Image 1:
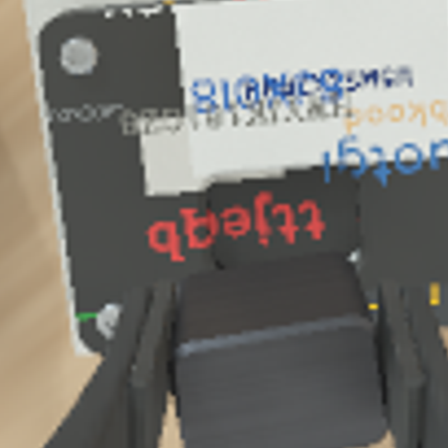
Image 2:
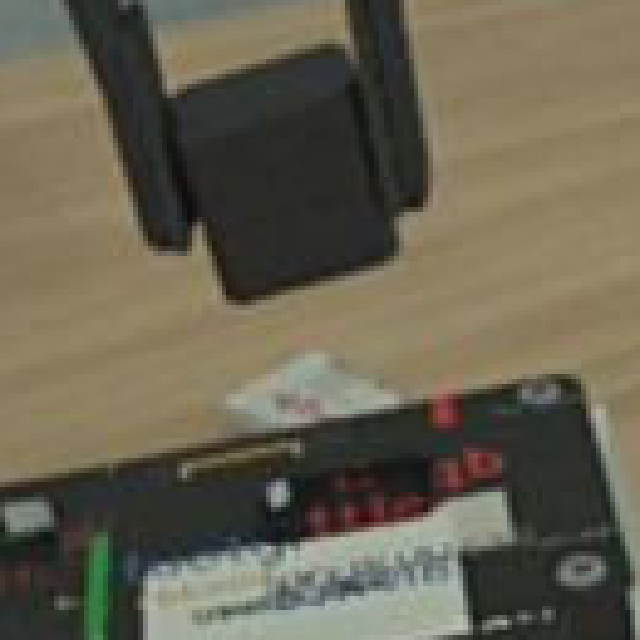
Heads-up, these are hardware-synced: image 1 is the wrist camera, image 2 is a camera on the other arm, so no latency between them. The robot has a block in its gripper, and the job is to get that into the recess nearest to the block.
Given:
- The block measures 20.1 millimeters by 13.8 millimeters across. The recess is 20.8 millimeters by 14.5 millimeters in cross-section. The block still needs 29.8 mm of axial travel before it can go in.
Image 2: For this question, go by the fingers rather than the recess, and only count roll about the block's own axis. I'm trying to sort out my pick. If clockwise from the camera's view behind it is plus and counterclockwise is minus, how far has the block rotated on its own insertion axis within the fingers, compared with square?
-9°
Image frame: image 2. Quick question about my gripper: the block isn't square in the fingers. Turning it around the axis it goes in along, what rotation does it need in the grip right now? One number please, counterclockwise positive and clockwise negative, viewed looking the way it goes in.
-9°
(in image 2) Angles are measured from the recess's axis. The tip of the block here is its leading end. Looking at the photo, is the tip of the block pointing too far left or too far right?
It's pointing too far right.
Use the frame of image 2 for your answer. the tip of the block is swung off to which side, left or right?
right
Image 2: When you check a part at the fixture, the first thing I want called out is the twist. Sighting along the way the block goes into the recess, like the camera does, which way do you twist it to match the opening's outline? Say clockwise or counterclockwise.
clockwise
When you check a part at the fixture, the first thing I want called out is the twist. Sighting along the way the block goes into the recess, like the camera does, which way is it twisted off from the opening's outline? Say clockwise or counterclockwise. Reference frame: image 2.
counterclockwise
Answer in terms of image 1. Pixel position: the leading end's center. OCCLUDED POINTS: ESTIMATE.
(271, 317)
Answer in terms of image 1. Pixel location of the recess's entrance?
(284, 223)
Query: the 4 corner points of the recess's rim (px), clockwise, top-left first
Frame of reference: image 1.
(202, 179), (356, 166), (364, 267), (213, 279)
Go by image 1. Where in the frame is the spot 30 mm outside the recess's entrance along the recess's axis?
(285, 306)
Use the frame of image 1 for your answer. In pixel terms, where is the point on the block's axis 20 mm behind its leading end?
(281, 398)
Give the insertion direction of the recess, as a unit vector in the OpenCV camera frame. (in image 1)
[0.00, -0.24, 0.97]
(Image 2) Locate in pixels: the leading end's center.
(309, 259)
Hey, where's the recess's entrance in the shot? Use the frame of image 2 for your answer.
(347, 493)
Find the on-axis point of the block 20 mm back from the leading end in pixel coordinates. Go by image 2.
(260, 88)
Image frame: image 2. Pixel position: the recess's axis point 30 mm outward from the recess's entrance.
(294, 266)
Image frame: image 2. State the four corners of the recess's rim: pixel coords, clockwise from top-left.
(260, 477), (428, 443), (439, 510), (263, 544)
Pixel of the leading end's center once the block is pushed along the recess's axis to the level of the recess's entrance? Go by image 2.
(361, 484)
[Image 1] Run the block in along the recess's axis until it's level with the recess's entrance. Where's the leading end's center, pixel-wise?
(272, 234)
